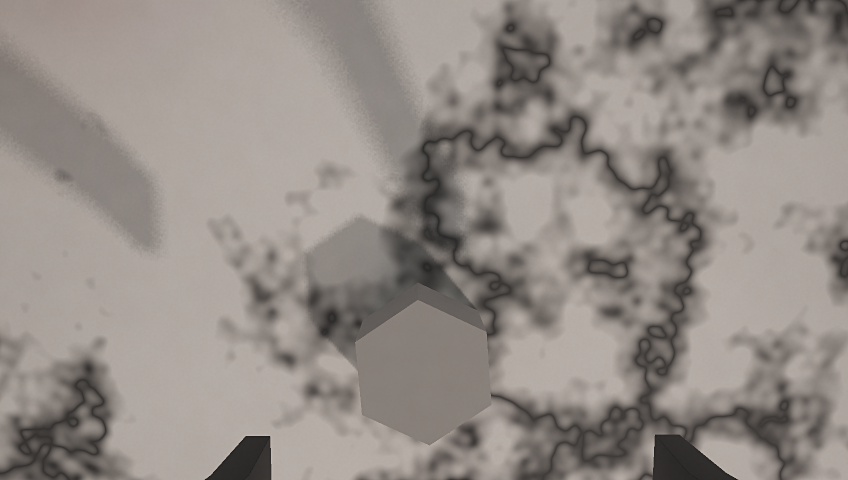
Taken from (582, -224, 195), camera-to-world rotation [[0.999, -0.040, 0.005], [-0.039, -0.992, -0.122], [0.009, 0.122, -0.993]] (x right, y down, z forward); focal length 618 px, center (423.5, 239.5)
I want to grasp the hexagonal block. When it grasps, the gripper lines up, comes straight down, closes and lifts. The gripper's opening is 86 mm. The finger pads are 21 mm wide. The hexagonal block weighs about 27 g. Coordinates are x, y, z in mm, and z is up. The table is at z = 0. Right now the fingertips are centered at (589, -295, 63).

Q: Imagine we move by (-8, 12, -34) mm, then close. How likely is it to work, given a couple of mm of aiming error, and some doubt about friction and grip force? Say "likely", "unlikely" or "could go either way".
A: unlikely

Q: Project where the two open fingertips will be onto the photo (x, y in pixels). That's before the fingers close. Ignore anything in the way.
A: (269, 377) and (579, 376)

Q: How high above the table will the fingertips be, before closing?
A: 29 mm

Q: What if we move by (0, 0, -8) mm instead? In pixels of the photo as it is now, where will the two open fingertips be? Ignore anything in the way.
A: (279, 464) and (640, 462)

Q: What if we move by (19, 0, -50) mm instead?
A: (373, 393) and (654, 392)

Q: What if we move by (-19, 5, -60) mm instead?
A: (256, 372) and (524, 371)

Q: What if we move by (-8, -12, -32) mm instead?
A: (273, 465) and (582, 463)
